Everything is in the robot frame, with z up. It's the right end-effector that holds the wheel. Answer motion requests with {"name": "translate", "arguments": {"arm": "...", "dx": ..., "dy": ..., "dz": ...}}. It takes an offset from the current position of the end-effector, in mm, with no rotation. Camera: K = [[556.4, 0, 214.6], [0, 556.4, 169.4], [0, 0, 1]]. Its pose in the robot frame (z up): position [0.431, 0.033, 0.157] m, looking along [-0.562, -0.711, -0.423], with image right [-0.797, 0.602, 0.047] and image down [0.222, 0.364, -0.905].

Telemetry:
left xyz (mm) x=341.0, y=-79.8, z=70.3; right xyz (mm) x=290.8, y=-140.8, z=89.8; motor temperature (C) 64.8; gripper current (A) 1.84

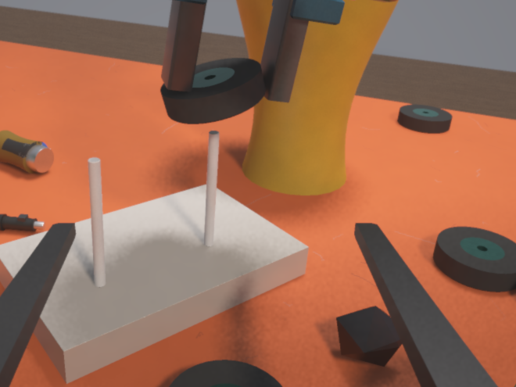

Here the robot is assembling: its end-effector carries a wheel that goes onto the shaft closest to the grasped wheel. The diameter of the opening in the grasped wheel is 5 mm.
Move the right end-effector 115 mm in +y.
{"name": "translate", "arguments": {"arm": "right", "dx": 0.0, "dy": 115.0, "dz": 0.0}}
